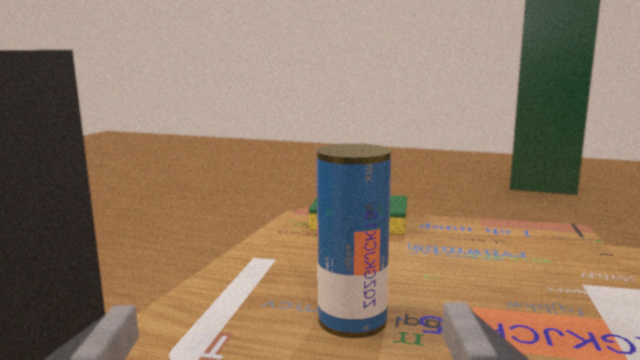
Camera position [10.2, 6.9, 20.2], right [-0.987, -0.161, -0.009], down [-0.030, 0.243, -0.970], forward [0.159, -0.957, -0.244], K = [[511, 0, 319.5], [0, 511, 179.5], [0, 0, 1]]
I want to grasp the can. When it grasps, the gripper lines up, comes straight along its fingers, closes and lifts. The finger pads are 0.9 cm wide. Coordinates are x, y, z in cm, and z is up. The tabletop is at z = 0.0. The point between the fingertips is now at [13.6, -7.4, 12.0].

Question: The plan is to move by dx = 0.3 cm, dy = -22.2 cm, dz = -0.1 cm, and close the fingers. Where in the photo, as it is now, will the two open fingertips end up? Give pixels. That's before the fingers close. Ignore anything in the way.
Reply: [286, 168] and [417, 167]

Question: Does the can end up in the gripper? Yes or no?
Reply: Yes

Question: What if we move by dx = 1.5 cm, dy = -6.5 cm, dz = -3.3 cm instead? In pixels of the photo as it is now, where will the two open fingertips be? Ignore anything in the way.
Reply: [186, 312] and [396, 310]

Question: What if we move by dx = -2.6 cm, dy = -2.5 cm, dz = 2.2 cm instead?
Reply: [239, 232] and [517, 229]

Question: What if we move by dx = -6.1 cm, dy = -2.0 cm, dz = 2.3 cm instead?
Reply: [338, 240] and [634, 237]
